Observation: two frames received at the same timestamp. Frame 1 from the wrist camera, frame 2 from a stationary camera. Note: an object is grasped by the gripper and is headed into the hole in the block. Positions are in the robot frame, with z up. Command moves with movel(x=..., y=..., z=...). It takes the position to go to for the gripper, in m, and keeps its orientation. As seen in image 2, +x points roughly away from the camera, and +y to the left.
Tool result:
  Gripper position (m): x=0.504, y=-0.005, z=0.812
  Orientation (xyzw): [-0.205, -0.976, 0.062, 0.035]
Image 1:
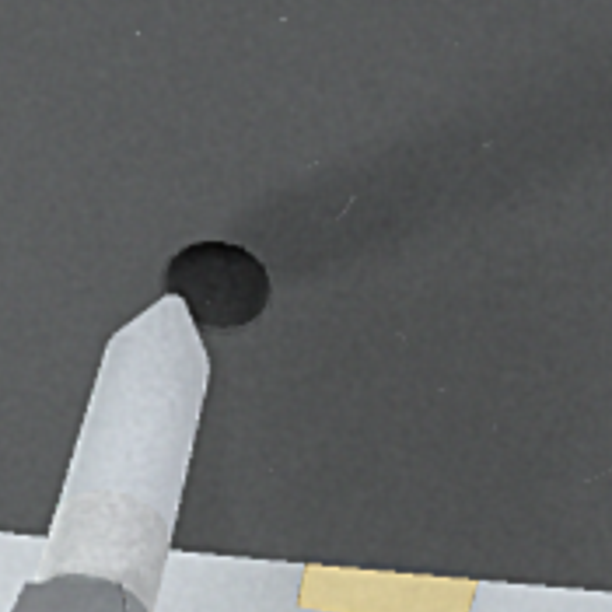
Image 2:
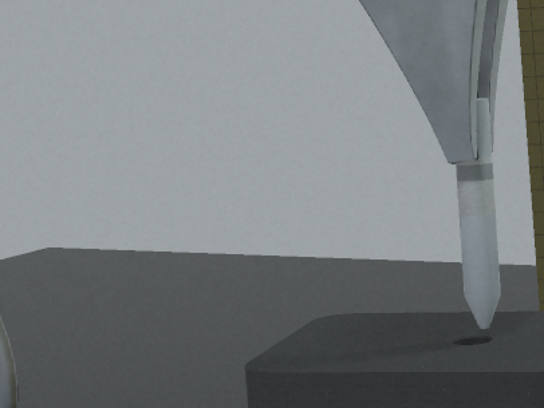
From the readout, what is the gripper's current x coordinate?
0.504
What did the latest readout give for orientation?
[-0.205, -0.976, 0.062, 0.035]
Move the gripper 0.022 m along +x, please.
movel(x=0.526, y=-0.005, z=0.812)
